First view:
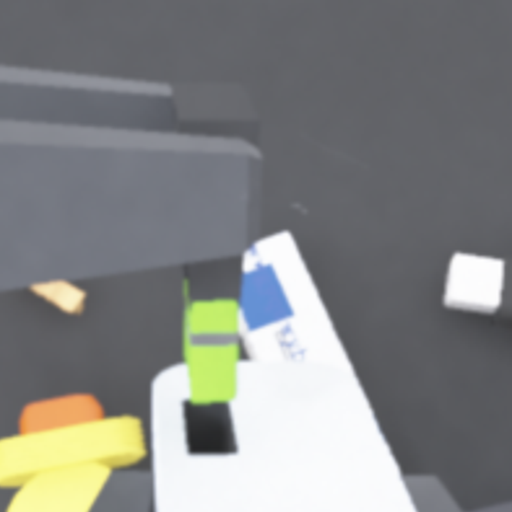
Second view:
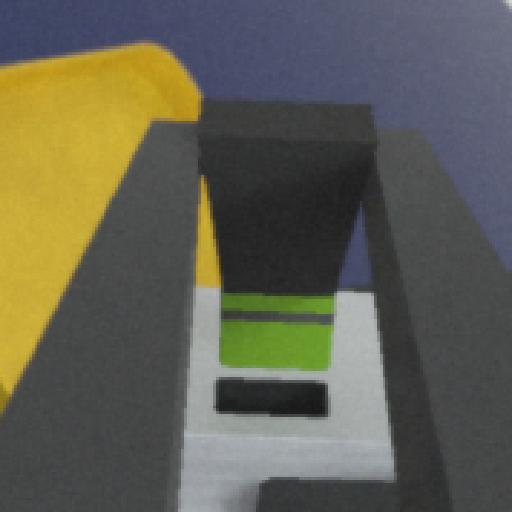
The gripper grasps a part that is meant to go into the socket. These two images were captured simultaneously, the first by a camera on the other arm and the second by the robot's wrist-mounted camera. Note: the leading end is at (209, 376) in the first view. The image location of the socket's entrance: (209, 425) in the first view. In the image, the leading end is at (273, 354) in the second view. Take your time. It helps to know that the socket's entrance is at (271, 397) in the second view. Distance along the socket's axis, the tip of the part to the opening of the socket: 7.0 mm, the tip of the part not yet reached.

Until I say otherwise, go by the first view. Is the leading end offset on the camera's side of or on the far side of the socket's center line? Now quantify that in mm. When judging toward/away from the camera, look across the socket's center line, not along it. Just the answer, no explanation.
0 mm

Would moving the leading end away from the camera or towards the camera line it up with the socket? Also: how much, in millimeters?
0 mm

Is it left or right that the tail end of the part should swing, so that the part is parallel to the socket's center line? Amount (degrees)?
0 deg
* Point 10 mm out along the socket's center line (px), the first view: (209, 353)
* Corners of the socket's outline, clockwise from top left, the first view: (182, 399), (227, 398), (238, 454), (188, 455)
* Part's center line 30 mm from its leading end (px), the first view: (211, 132)
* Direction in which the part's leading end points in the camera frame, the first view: [-0.01, 0.91, 0.42]
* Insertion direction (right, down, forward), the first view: [-0.01, 0.91, 0.42]
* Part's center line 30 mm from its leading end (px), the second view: (285, 146)
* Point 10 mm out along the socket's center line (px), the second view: (274, 334)
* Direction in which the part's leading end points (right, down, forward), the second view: [-0.02, 0.92, 0.40]
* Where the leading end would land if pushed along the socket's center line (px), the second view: (271, 397)
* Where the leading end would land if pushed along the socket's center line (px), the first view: (209, 425)

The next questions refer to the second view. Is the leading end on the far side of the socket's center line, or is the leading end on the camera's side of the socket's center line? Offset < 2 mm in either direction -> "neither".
neither
